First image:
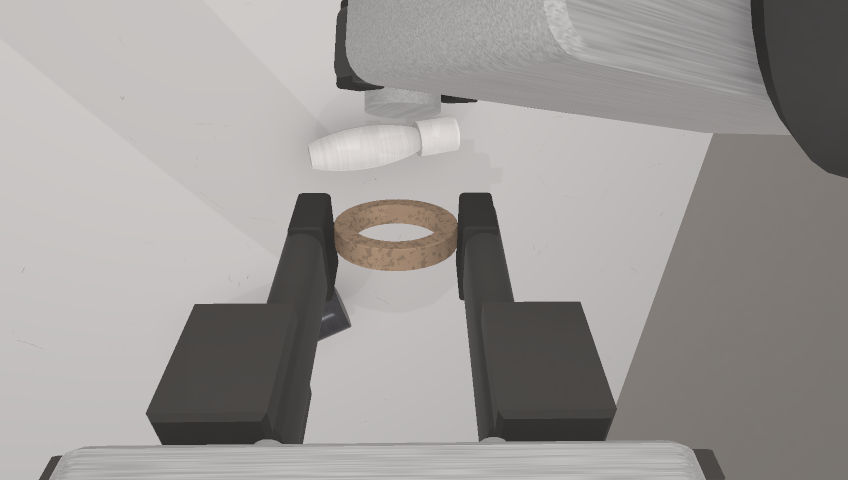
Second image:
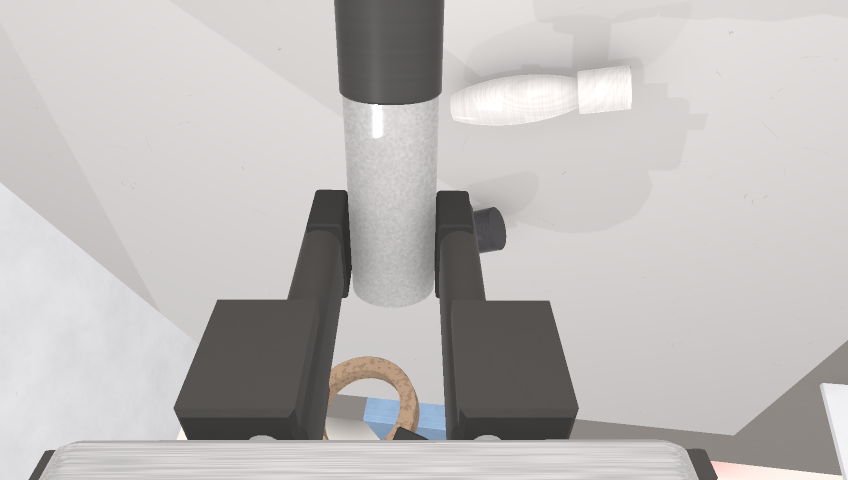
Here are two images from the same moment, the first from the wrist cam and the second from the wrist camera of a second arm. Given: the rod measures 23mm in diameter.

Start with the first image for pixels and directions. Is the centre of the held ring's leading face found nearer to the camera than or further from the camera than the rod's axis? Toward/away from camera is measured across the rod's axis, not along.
nearer

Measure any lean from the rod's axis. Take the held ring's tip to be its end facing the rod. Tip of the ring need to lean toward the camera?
No

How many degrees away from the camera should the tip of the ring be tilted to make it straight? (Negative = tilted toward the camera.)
24°

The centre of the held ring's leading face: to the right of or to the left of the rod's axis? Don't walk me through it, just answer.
left

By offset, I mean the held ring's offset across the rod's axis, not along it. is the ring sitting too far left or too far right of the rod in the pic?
too far left
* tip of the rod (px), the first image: (402, 111)
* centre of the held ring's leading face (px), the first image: (396, 221)
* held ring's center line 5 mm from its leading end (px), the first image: (396, 238)
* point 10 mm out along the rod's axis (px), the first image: (402, 144)
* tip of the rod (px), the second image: (393, 283)
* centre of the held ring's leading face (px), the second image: (359, 408)
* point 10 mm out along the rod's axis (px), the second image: (393, 312)
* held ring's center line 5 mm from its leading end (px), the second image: (363, 415)
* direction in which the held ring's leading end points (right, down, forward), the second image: [-0.18, -0.63, -0.76]
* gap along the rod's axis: 33 mm
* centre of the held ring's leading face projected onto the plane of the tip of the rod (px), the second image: (353, 314)
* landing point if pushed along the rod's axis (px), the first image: (396, 97)

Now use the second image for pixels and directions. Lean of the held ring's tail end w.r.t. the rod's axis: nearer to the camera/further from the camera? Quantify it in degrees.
further, 21°
